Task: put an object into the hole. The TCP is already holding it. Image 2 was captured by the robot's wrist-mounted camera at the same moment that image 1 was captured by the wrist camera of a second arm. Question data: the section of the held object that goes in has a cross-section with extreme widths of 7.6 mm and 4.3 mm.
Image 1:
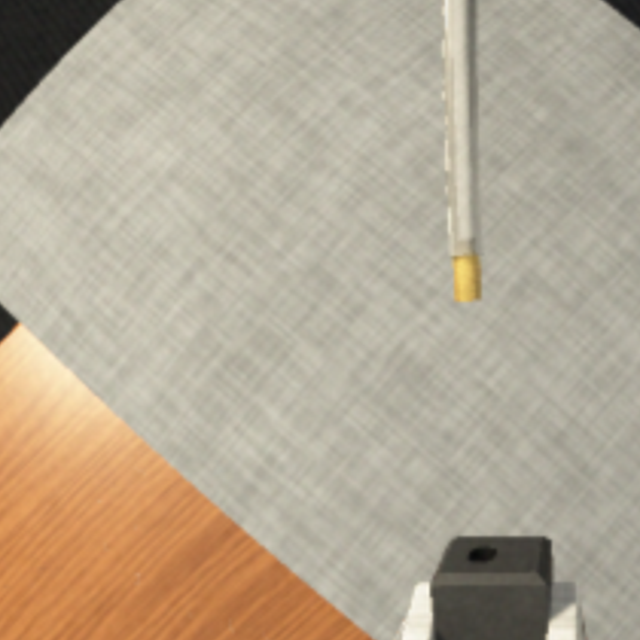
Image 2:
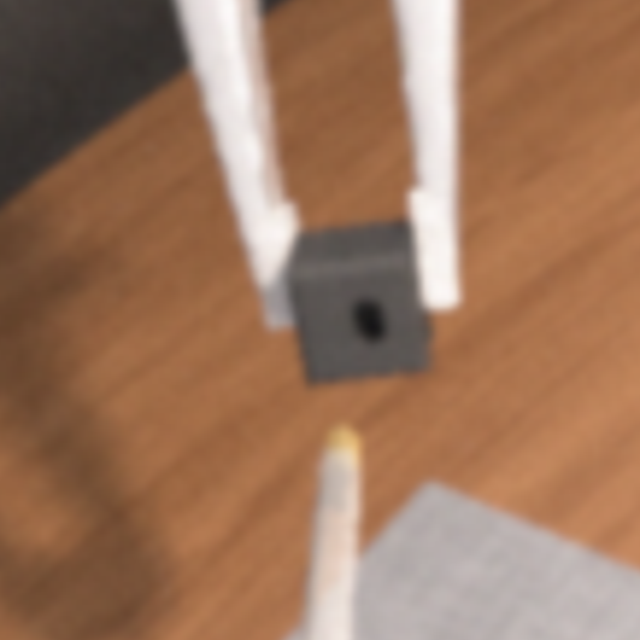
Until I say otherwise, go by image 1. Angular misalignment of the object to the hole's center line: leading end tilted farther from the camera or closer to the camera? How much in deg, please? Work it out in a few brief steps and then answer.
If it were straight, the object would be seen about 86° from end-on
It's seen about 89° from end-on
Its rear end leans 89 - 86 = 3° farther from the camera, so its leading end points closer to the camera
=> closer, 3°
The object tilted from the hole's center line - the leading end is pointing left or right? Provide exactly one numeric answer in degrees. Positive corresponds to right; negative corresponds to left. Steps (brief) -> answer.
Leading end at (468, 300)
50 mm back along its center line: (460, 43)
If it were straight, that would be at (461, 40)
The difference has a component of 1.4 px left
At about 5.48 px/mm, that's 1.4 / 5.48 = 0.3 mm
Its rear end leans asin(0.3 / 50) = 0° that way
=> 0
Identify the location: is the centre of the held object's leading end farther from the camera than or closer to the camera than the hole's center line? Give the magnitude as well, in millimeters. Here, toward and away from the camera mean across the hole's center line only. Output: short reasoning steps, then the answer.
Image 1: leading end at (468, 300), hole at (482, 554)
Image 2: leading end at (343, 449), hole at (369, 321)
Let g be the gap along the axis, d the offset away from image 1's camera, and s the offset to the right in image 1
s ≈ 0.1 mm
In image 1 it looks 47.2 mm out along the axis: 0.93 g + 0.37 d = 47.2
In image 2 it looks 19.3 mm out along the axis: 0.41 g + 0.83 d + 0.39 s = 19.3
Solving: g = 51.7 mm, d = -2.3 mm
=> closer, 2.3 mm
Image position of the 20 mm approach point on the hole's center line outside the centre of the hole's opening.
(476, 460)
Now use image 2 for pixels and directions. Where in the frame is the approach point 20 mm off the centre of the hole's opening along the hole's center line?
(362, 370)
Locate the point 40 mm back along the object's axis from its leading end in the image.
(327, 611)
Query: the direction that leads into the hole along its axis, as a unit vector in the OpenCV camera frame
[0.00, -0.61, 0.80]
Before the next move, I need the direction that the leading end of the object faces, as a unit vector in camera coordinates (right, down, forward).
[-0.02, -0.64, 0.77]
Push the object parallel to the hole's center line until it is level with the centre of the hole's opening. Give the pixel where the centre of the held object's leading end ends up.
(365, 311)
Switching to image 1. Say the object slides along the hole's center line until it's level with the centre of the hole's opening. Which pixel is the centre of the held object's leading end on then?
(483, 558)
